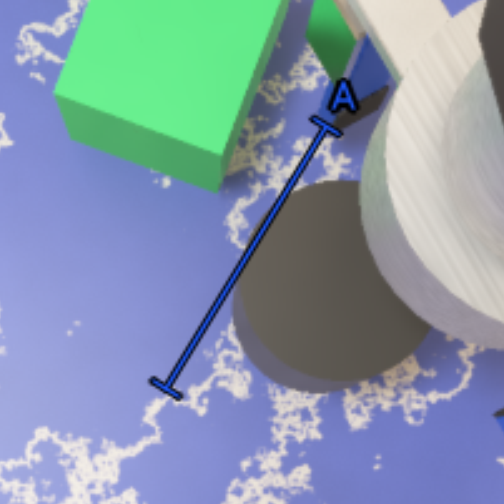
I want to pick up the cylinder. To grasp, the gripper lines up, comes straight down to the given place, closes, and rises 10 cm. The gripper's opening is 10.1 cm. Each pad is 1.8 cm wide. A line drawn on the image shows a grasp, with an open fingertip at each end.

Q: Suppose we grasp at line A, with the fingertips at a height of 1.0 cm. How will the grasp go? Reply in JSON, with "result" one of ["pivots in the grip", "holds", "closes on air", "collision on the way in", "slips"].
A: {"result": "slips"}
